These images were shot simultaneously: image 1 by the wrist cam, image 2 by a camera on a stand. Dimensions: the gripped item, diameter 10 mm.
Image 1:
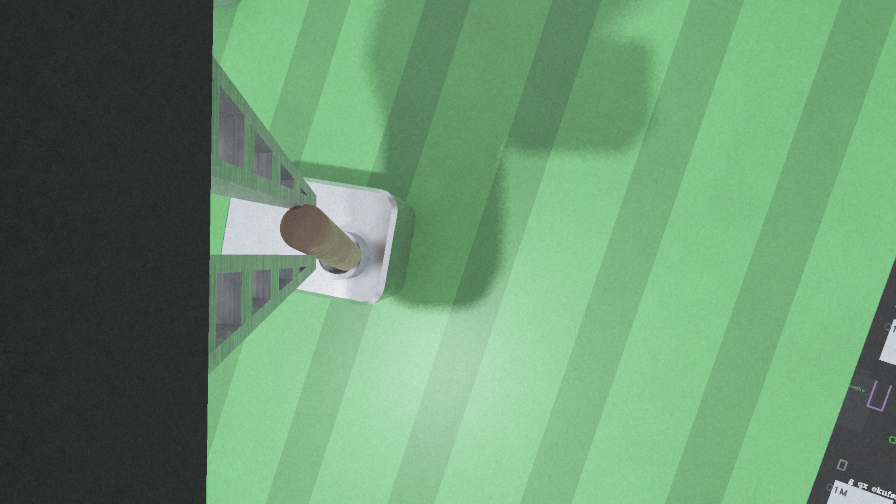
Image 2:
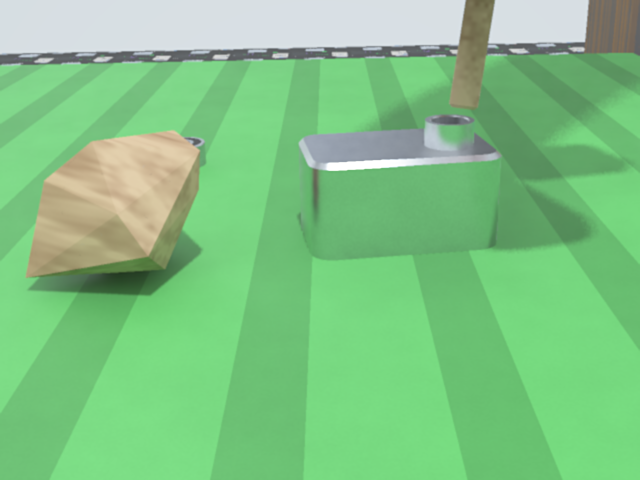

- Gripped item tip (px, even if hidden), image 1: (346, 255)
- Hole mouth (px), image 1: (336, 255)
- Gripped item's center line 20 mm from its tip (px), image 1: (332, 246)
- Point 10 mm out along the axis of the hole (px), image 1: (323, 255)
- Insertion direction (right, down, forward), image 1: [0.13, 0.01, 0.99]
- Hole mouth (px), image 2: (449, 119)
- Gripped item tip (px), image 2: (462, 108)
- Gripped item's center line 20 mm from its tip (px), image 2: (472, 50)
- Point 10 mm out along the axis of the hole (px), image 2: (450, 91)
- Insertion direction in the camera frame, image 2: [0.02, 0.93, 0.36]
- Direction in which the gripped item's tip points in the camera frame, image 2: [-0.13, 0.97, 0.18]
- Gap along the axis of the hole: 4 mm
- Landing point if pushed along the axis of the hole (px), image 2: (462, 118)
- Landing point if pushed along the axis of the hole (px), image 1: (350, 255)
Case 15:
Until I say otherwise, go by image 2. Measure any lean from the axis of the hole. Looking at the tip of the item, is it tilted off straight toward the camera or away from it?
Toward
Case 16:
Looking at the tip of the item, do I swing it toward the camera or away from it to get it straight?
Away
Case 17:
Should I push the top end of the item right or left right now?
Left
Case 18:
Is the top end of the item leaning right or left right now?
Right
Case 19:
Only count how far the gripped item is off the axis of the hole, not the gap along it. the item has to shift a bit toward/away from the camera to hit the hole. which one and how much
toward, 2 mm
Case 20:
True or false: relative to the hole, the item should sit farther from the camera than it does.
False
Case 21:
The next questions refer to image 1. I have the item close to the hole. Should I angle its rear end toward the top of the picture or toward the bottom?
Bottom
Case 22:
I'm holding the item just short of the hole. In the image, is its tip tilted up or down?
Down
